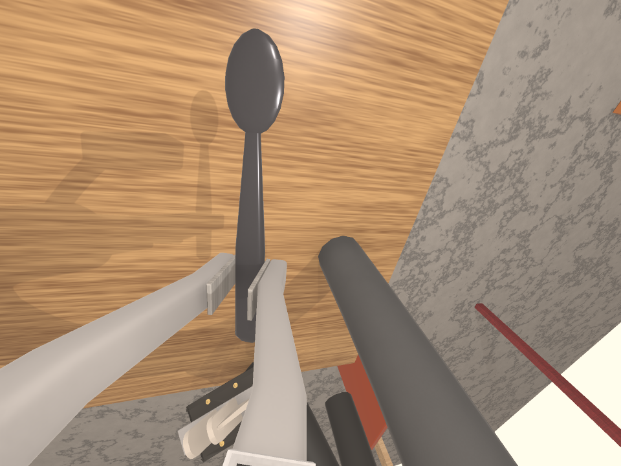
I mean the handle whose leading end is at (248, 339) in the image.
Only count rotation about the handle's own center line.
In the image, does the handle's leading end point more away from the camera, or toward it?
away

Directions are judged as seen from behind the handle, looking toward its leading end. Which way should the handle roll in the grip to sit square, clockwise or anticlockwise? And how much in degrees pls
anticlockwise, 4.9°

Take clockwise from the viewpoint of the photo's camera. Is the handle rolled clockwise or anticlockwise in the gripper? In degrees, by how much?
clockwise, 4.9°
